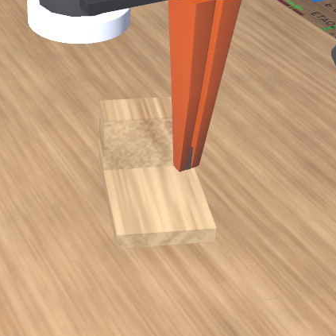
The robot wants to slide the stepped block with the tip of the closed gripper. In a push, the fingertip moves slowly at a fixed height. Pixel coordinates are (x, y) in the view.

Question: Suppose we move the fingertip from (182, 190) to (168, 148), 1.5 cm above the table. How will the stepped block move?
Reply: It slides, and turns counterclockwise by about 25° (seen from above).
